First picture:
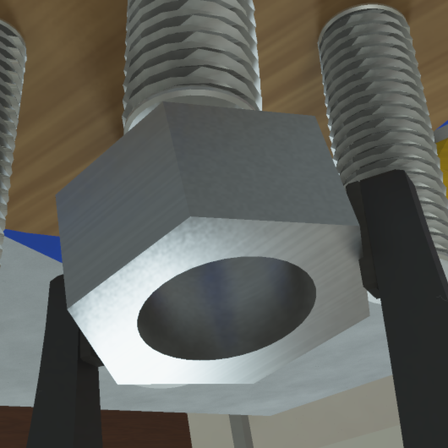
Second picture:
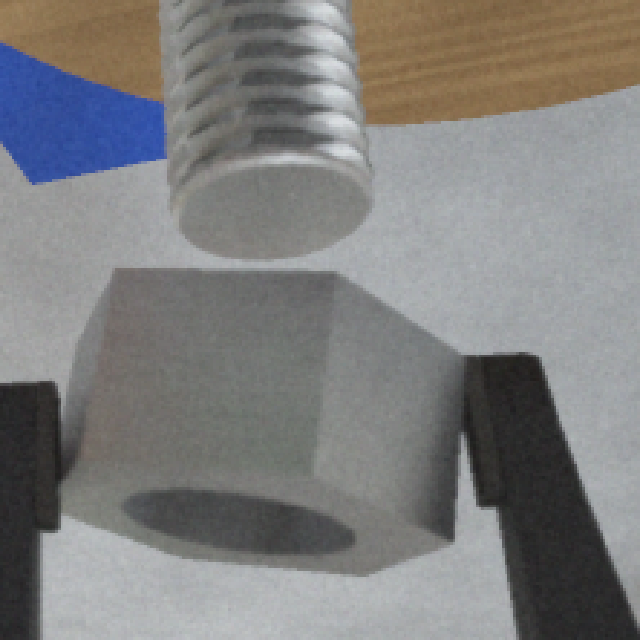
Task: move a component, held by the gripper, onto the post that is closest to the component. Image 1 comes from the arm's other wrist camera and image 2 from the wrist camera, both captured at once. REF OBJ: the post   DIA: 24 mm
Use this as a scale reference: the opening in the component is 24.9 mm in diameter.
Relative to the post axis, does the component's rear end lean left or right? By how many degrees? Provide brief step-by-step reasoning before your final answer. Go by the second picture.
Leading end at (261, 347)
20 mm back along its center line: (237, 521)
If it were straight, that would be at (275, 521)
The difference has a component of 38.0 px left
At about 9.54 px/mm, that's 38.0 / 9.54 = 4.0 mm
Its rear end leans asin(4.0 / 20) = 12° that way, so its leading end points right
Answer: 12 deg left

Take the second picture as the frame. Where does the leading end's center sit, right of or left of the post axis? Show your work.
Leading end at (261, 347), post at (272, 215)
Gap along the axis ≈ 15.1 mm
Pushed straight on, it lands at (251, 229)
Its miss has a component of 22.3 px left
Scale that way ≈ 8.71 px/mm
Offset = 22.3 / 8.71 = 2.6 mm
Answer: Left

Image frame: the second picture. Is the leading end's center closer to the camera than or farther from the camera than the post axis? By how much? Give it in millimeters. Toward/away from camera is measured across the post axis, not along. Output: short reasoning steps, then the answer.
The second picture: leading end at (261, 347), post at (272, 215)
The first picture: leading end at (199, 202), post at (192, 139)
Let g be the gap along the axis, d the offset away from the second picture's camera, and s the offset to the right in the second picture
s ≈ -2.6 mm
In the second picture it looks 14.4 mm out along the axis: 0.87 g + 0.5 d + 0.01 s = 14.4
In the first picture it looks 9.5 mm out along the axis: 0.78 g - 0.52 d + 0.34 s = 9.5
Solving: g = 15.1 mm, d = 2.6 mm
Answer: 2.6 mm farther
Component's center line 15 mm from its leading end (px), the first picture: (218, 281)
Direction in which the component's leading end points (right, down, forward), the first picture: [-0.14, -0.76, 0.63]
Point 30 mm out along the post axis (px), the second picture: (295, 466)
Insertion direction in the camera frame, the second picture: [-0.04, -0.92, 0.38]
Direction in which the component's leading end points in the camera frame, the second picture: [0.16, -0.92, 0.35]
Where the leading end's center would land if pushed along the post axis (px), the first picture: (196, 125)

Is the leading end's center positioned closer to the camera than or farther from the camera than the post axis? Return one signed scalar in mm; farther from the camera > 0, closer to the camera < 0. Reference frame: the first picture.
-3.6

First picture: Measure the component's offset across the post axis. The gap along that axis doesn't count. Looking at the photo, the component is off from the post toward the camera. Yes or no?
Yes

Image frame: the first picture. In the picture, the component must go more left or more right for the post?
More left

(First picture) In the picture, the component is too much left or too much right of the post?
Too much right

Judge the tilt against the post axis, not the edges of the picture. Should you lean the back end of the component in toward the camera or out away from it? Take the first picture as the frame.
away

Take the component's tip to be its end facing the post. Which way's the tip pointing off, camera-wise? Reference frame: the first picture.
Away from the camera.

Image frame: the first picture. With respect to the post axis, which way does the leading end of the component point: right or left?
Left

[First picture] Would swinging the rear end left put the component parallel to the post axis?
Yes
